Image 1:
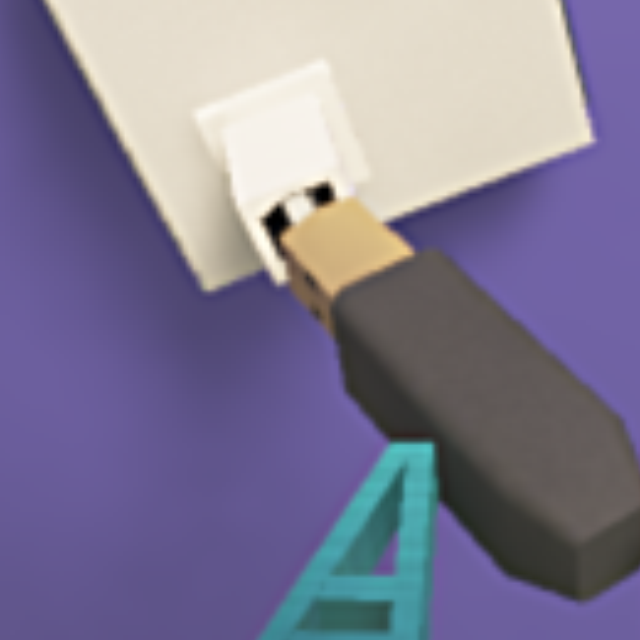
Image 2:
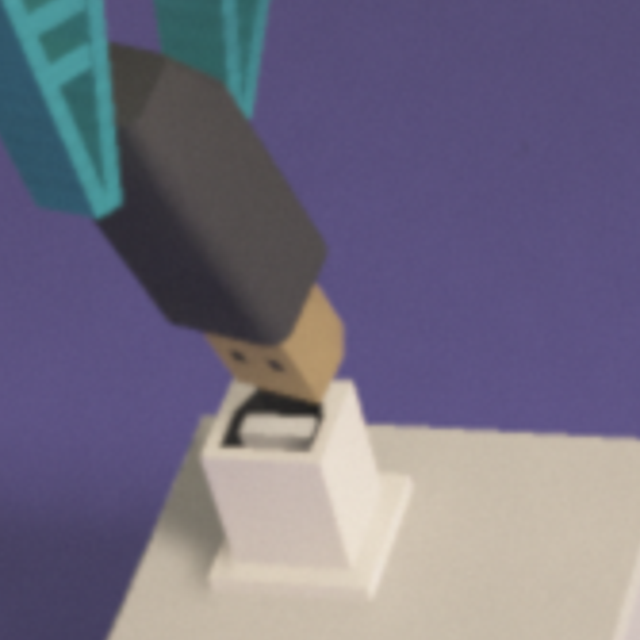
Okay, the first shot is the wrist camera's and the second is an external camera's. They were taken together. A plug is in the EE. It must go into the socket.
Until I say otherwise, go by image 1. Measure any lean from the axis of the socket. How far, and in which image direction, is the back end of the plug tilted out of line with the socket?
19° to the right
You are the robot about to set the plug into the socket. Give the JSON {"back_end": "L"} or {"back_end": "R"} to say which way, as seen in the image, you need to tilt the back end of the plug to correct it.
{"back_end": "L"}
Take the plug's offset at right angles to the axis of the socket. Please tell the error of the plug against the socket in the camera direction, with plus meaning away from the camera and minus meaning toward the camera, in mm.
-4 mm
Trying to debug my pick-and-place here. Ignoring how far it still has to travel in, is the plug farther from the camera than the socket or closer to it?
Closer
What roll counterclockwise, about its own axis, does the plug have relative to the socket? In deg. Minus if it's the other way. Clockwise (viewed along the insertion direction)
-12
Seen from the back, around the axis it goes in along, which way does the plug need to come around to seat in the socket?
Counterclockwise
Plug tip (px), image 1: (320, 245)
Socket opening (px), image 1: (306, 226)
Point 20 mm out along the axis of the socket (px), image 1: (346, 372)
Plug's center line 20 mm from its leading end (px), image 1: (444, 376)
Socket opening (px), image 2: (276, 419)
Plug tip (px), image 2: (297, 356)
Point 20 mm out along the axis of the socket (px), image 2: (221, 239)
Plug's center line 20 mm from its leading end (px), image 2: (212, 231)
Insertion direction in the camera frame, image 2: [0.11, 0.64, 0.76]
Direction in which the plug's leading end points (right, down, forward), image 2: [0.21, 0.37, 0.91]
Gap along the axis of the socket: 9 mm
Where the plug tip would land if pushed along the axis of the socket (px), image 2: (320, 432)
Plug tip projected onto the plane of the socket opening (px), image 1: (304, 187)
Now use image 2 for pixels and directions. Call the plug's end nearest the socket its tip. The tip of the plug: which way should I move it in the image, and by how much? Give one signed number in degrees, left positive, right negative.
11°
